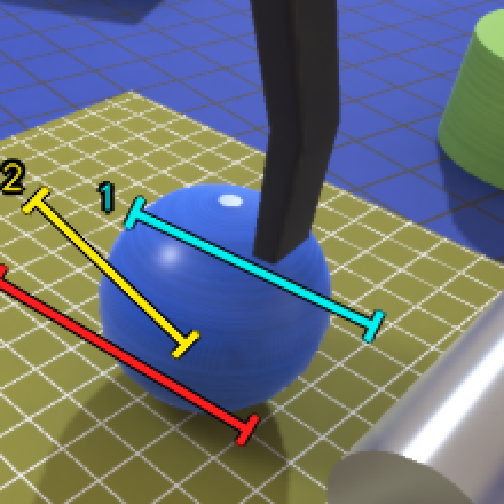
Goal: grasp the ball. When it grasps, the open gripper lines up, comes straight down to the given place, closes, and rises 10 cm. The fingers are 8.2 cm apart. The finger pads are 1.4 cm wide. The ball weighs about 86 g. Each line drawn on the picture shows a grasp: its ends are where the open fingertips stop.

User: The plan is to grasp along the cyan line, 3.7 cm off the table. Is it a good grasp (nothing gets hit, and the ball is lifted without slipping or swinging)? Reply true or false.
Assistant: true
